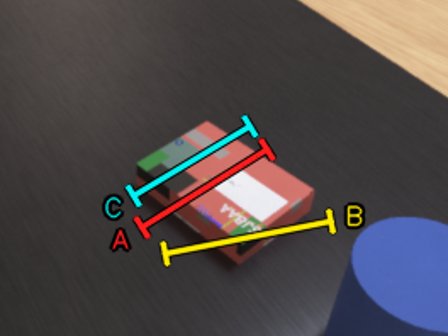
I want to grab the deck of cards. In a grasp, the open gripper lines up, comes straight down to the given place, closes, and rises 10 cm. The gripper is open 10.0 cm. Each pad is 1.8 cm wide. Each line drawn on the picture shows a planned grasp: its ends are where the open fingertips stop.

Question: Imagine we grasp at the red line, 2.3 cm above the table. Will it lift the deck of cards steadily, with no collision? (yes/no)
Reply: no
